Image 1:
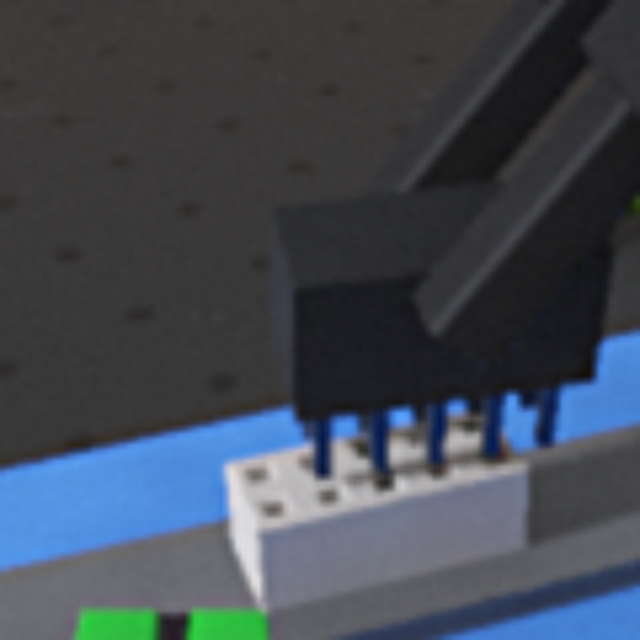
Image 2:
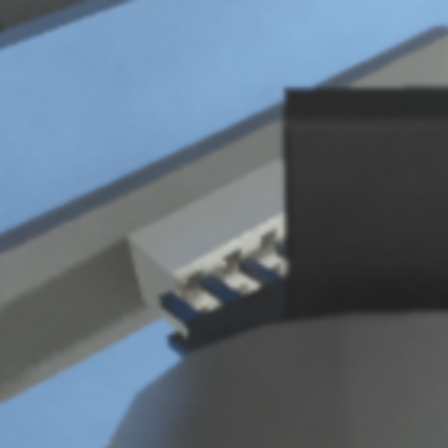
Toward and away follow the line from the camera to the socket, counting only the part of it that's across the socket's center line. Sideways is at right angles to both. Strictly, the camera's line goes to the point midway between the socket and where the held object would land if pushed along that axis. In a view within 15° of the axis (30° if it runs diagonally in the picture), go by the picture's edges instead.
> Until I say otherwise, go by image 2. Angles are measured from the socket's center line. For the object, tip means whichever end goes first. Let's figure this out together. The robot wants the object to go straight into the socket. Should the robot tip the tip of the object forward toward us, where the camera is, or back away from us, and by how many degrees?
Forward toward us, 6 degrees.
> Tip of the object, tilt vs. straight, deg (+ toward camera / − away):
-6°
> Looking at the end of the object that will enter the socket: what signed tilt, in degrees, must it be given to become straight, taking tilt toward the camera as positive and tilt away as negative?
6°
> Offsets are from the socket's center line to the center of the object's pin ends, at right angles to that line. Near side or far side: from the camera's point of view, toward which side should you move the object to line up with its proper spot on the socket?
Far side
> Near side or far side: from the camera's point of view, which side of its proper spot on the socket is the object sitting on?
Near side
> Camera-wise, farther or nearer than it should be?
Nearer
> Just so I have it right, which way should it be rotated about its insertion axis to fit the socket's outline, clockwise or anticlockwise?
Anticlockwise
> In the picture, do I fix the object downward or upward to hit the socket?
Fix it upward in the picture.
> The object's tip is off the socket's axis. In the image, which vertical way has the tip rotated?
Down
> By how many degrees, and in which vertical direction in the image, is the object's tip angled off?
4° down
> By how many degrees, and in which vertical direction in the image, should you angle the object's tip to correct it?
4° up
